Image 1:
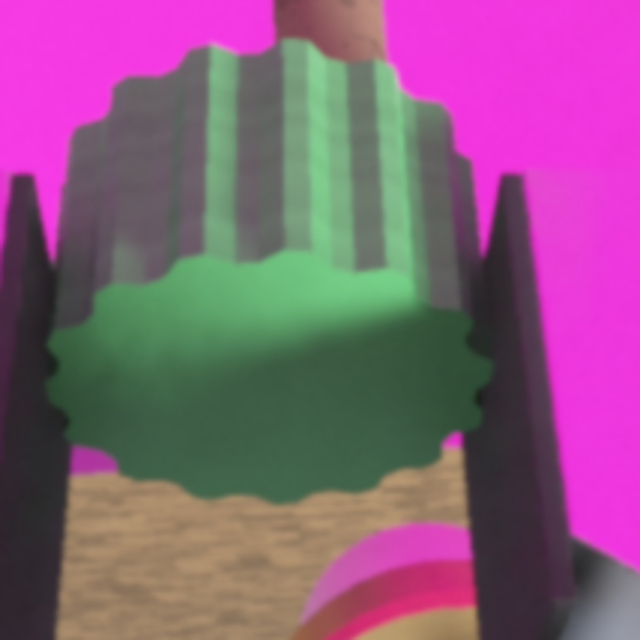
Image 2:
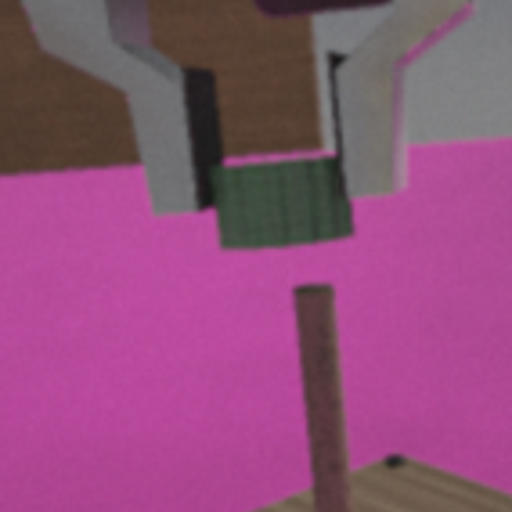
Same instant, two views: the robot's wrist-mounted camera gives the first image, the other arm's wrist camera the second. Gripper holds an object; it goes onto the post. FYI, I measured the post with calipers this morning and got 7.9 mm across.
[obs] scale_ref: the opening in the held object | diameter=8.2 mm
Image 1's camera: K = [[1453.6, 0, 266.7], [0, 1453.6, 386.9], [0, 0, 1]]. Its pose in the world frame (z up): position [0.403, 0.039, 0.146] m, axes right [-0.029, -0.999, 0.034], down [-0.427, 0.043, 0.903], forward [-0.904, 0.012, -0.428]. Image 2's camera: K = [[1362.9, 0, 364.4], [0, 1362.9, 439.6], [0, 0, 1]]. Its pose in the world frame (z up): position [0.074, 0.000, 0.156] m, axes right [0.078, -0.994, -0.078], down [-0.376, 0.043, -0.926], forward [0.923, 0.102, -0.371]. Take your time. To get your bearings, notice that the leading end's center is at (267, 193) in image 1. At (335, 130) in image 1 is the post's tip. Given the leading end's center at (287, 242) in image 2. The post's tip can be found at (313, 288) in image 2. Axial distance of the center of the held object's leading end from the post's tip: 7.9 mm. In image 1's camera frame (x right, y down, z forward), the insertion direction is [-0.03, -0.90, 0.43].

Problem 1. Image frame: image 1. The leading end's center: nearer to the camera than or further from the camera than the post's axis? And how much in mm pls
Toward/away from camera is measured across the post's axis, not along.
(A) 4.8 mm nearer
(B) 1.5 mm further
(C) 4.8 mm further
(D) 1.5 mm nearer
A
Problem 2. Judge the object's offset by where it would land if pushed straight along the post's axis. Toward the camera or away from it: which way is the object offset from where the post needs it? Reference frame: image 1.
Toward
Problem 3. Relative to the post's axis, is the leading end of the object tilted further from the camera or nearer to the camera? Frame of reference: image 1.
Further
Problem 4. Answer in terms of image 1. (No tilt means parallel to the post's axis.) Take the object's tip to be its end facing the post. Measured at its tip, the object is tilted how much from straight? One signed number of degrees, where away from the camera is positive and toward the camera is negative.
+9°
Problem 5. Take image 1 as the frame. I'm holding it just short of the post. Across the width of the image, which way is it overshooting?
To the left.
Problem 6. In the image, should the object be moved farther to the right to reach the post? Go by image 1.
Yes
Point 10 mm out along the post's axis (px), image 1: (343, 256)
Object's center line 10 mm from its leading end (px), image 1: (267, 320)
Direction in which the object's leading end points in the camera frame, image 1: [0.00, -0.83, 0.56]
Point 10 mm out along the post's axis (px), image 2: (308, 236)
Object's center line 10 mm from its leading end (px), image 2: (281, 188)
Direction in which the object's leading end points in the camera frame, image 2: [0.09, 0.97, 0.22]
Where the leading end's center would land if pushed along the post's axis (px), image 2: (291, 282)
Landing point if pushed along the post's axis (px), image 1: (263, 90)
